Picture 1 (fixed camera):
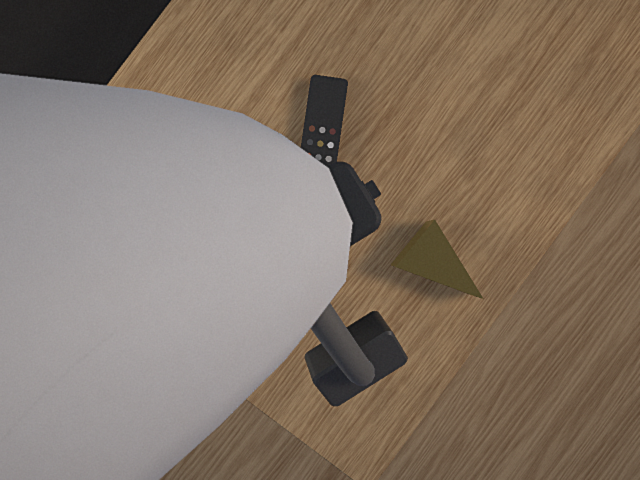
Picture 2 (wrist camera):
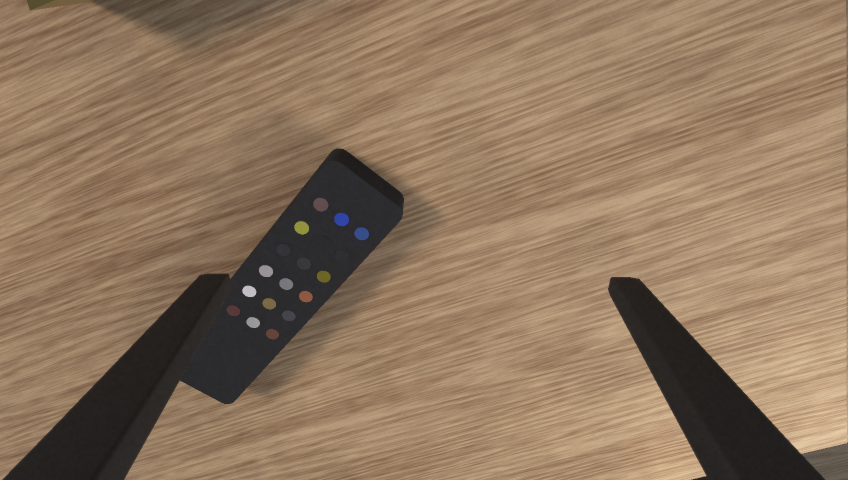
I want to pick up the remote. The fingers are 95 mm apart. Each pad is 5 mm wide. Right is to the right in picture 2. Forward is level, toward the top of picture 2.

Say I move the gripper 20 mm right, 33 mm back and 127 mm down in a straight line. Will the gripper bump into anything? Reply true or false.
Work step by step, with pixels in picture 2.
Path of the gripper's tip: (420, 282) to (461, 197)
Height above the table: 131 mm to 4 mm
After 119 mm, a finger hits the remote at (358, 197).
Answer: true
